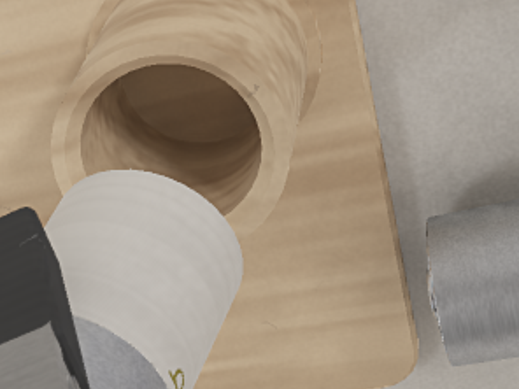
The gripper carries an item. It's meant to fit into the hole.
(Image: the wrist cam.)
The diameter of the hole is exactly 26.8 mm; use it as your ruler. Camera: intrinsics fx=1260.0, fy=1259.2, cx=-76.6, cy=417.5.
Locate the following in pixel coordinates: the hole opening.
(166, 156)

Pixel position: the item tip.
(146, 248)

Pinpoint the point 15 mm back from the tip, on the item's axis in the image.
(106, 324)

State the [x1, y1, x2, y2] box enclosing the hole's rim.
[77, 69, 260, 236]

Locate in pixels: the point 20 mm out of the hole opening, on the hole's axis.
(143, 220)

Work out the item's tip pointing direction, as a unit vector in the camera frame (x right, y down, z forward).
[0.44, -0.71, 0.55]

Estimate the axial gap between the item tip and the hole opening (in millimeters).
26

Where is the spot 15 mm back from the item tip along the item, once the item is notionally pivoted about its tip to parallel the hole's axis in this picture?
(125, 307)

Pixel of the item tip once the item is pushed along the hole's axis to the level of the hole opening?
(176, 162)

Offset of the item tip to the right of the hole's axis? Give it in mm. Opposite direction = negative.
2

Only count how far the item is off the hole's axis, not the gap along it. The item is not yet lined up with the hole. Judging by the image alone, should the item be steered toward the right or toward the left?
Toward the left

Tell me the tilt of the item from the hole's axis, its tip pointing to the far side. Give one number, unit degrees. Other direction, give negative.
-14

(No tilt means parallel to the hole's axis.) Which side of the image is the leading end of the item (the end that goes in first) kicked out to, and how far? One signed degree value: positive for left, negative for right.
-6°

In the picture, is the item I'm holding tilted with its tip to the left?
No
